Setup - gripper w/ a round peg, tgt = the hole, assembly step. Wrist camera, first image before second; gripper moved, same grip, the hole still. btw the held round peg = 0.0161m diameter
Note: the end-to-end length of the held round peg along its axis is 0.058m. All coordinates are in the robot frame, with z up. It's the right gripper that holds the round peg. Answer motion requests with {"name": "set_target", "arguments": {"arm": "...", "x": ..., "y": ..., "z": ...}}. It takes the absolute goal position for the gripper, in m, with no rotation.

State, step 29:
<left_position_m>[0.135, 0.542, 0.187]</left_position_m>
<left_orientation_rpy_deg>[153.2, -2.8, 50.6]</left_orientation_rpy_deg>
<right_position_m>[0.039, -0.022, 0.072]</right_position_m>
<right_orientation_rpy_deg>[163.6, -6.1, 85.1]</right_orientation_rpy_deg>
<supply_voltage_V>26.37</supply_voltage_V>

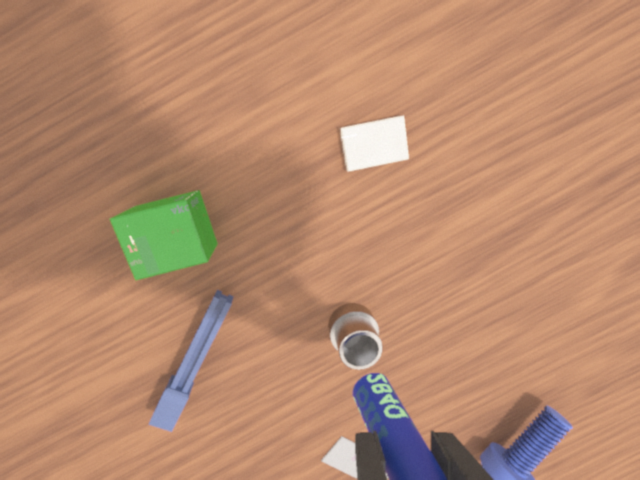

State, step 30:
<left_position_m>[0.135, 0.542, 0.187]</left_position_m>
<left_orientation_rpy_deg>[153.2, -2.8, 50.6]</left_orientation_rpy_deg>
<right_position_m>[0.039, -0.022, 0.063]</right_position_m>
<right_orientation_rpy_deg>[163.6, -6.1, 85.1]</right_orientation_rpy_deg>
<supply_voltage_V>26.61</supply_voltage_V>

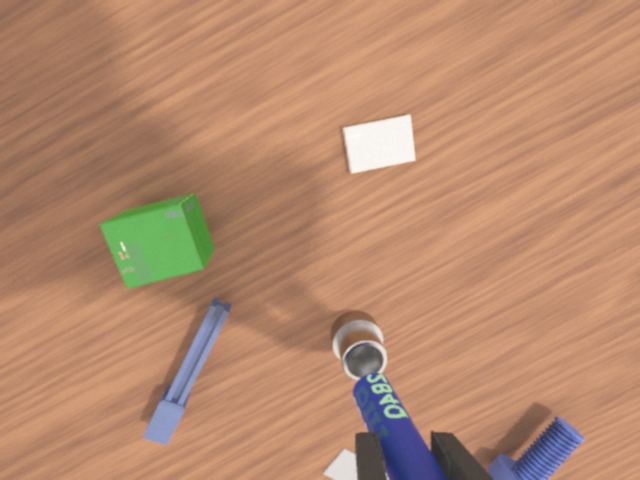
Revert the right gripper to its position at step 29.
{"name": "set_target", "arguments": {"arm": "right", "x": 0.039, "y": -0.022, "z": 0.072}}
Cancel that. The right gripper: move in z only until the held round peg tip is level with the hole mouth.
{"name": "set_target", "arguments": {"arm": "right", "x": 0.039, "y": -0.022, "z": 0.051}}
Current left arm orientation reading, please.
[153.2, -2.8, 50.6]
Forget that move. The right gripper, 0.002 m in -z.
{"name": "set_target", "arguments": {"arm": "right", "x": 0.039, "y": -0.022, "z": 0.061}}
